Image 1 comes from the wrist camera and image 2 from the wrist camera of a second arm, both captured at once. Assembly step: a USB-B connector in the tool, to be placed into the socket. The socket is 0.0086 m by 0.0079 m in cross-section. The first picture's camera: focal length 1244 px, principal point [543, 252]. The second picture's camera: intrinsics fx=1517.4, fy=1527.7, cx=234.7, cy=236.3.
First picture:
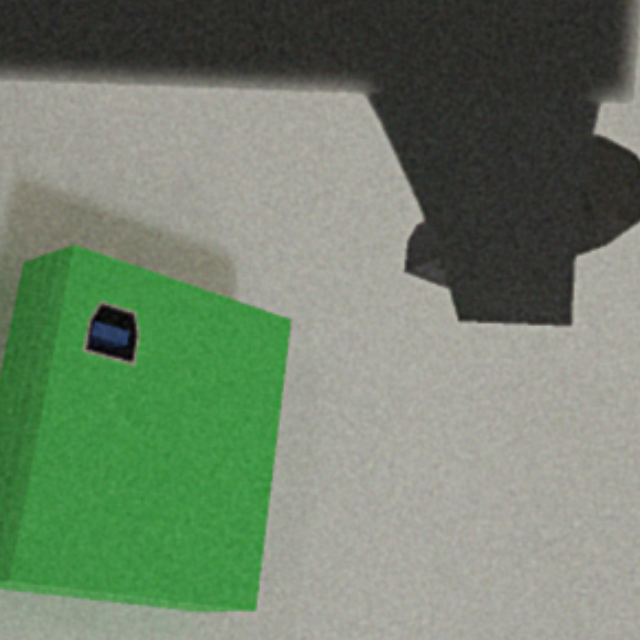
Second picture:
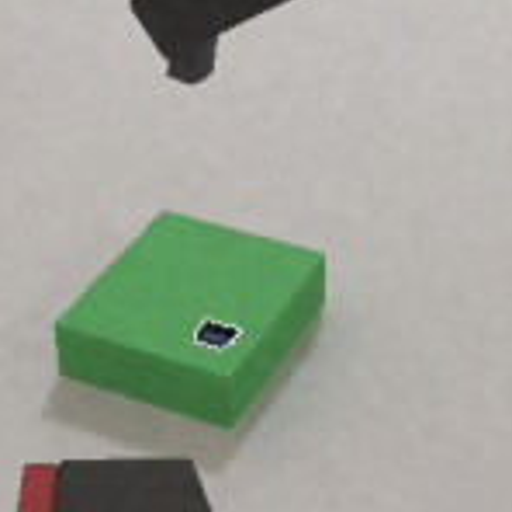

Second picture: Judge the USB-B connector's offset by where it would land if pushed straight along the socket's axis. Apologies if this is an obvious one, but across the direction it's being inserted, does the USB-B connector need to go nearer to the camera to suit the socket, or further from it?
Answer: nearer

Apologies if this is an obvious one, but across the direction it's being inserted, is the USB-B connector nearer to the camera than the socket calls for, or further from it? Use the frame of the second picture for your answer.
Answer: further

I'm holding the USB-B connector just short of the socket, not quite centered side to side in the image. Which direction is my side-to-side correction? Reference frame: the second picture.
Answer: Rightward.

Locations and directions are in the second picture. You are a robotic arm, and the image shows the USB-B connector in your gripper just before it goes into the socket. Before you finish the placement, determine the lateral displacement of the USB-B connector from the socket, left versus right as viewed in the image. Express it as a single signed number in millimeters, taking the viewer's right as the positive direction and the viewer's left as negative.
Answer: -4.3 mm

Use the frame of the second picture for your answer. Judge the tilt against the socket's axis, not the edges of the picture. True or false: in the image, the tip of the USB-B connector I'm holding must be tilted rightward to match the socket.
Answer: True

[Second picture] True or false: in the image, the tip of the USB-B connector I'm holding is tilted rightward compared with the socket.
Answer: False
